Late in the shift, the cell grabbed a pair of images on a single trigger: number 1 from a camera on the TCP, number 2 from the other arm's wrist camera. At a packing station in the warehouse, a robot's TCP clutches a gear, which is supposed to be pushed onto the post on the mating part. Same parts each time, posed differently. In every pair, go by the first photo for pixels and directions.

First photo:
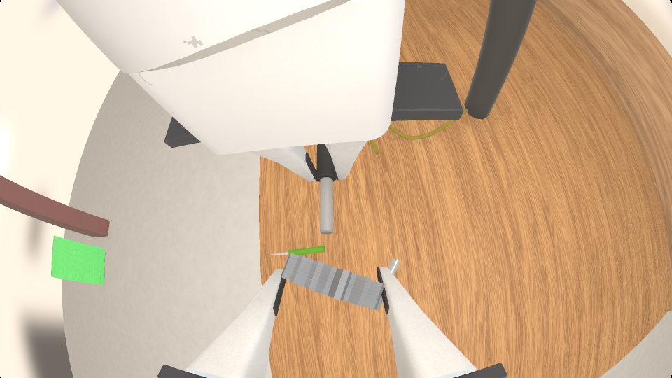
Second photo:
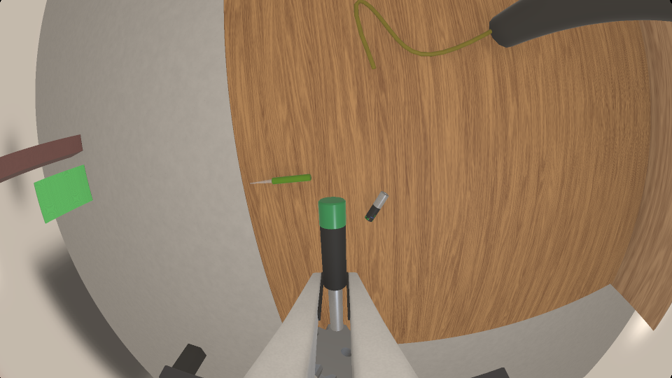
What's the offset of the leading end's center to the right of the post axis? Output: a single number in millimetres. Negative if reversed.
+5
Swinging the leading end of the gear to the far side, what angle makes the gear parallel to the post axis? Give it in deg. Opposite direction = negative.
+1
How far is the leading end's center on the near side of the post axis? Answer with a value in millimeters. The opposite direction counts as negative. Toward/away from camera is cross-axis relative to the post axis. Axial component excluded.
+3
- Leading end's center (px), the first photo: (337, 271)
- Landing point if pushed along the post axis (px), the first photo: (336, 231)
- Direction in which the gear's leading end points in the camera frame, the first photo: [0.33, -0.87, 0.37]
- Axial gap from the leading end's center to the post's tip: 21 mm

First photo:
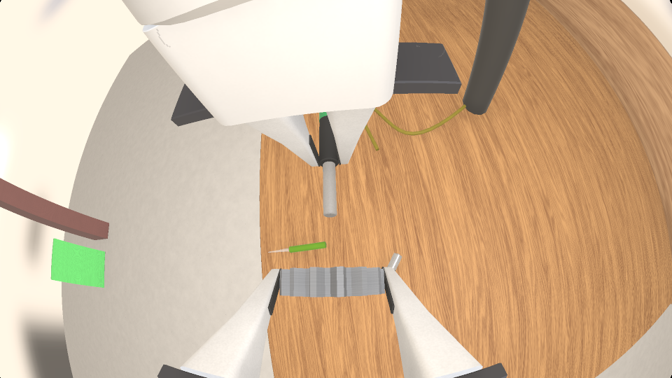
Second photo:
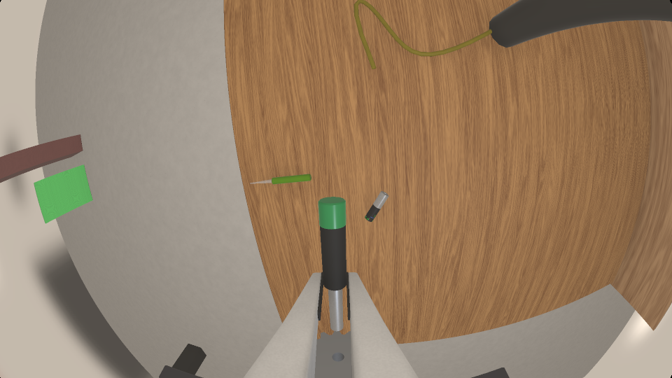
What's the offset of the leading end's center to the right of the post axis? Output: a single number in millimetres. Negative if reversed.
0
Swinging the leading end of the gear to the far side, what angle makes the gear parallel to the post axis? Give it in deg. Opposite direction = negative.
+1
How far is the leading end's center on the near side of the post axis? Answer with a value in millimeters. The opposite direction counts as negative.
0
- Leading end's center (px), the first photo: (331, 271)
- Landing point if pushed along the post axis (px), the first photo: (330, 215)
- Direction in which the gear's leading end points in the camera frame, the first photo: [-0.02, -0.91, 0.41]
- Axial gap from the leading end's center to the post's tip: 29 mm

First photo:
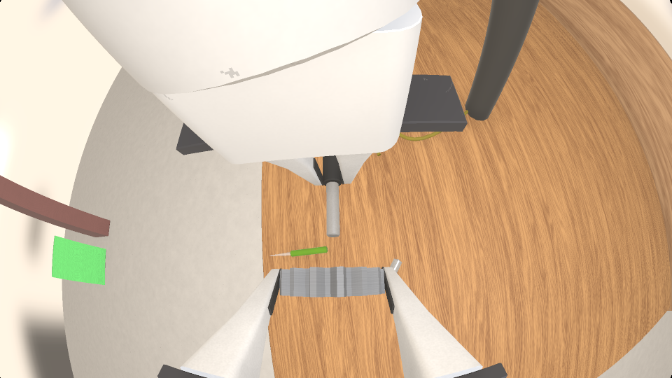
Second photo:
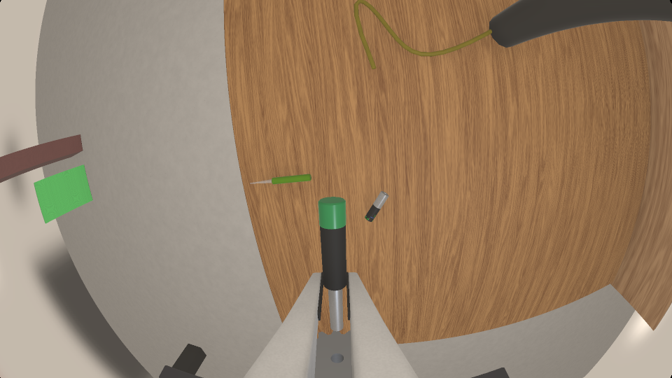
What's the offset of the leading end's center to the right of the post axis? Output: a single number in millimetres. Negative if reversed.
-1
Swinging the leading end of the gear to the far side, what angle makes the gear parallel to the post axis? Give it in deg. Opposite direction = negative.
0
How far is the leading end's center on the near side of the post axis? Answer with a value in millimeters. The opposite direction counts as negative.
+8
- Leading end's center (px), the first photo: (331, 271)
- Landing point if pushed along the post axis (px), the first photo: (331, 232)
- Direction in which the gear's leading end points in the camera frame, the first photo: [-0.02, -0.91, 0.41]
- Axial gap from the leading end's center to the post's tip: 20 mm

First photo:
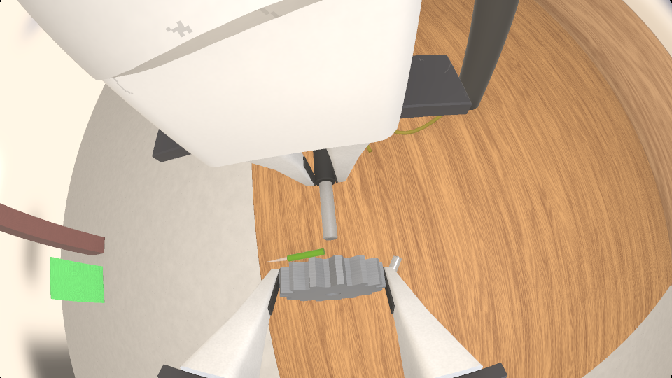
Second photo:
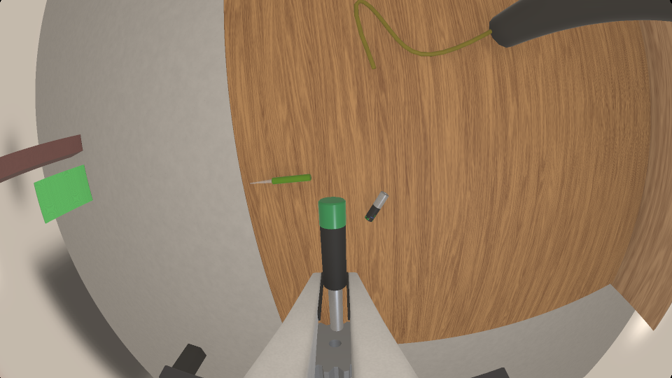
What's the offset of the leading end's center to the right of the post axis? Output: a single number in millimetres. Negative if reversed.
-1
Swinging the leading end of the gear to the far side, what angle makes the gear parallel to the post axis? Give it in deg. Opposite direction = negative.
-9
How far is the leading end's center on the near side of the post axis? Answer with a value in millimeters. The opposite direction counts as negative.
-1
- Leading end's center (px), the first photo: (330, 270)
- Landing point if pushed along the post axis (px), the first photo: (327, 239)
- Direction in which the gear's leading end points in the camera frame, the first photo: [-0.09, -0.83, 0.55]
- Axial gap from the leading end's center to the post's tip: 16 mm
